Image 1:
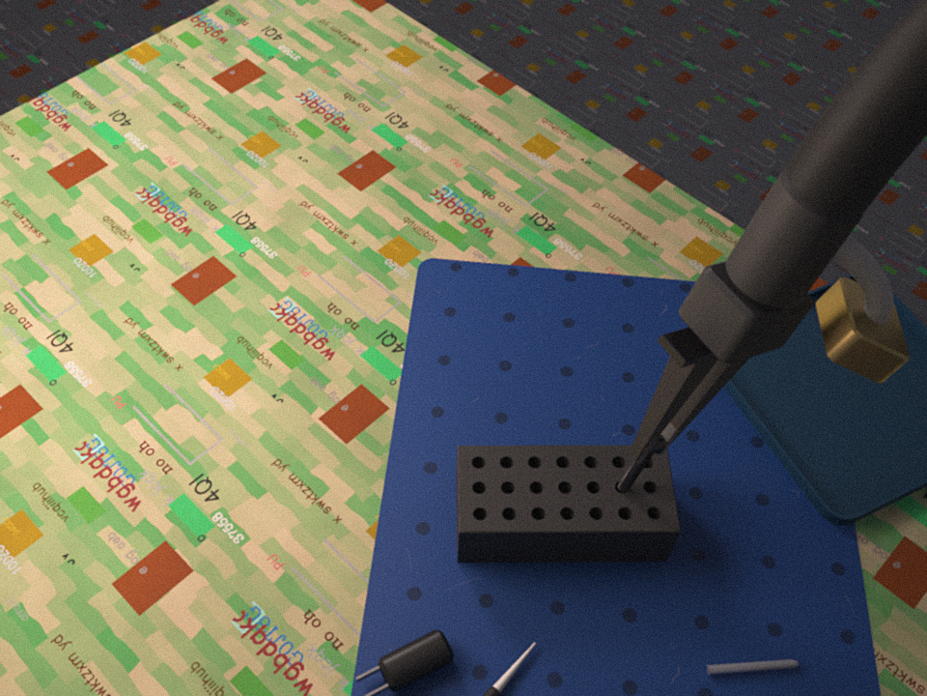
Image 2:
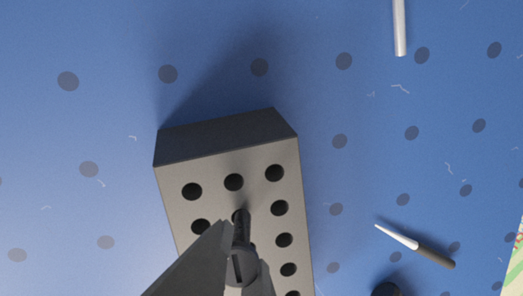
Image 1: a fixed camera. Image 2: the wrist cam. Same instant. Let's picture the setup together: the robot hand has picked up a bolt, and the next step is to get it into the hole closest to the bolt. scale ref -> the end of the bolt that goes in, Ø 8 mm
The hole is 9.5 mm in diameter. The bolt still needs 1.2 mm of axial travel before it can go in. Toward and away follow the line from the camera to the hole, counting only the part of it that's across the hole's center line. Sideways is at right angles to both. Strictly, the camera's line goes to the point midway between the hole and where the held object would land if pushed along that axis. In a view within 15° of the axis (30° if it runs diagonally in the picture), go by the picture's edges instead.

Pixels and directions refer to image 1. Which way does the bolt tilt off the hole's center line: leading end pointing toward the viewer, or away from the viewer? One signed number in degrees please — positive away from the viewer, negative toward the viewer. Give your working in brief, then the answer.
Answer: If it were straight, the bolt would be seen about 30° from end-on
It's seen about 45° from end-on
Its rear end leans 45 - 30 = 15° away from the viewer, so its leading end points toward the viewer
Final answer: -15
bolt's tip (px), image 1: (623, 487)
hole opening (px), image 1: (621, 487)
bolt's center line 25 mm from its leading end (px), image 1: (638, 465)
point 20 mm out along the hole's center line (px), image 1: (626, 472)
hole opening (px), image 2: (240, 217)
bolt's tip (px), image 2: (243, 217)
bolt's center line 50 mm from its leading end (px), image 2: (237, 265)
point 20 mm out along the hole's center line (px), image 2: (247, 242)
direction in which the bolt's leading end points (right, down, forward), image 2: [0.00, -0.15, 0.99]
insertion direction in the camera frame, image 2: [-0.20, -0.37, 0.91]
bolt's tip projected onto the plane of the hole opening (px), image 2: (242, 215)
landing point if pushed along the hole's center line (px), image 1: (622, 488)
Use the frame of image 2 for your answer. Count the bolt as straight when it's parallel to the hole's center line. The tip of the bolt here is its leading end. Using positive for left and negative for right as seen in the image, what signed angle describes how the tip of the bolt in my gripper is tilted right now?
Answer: -8°
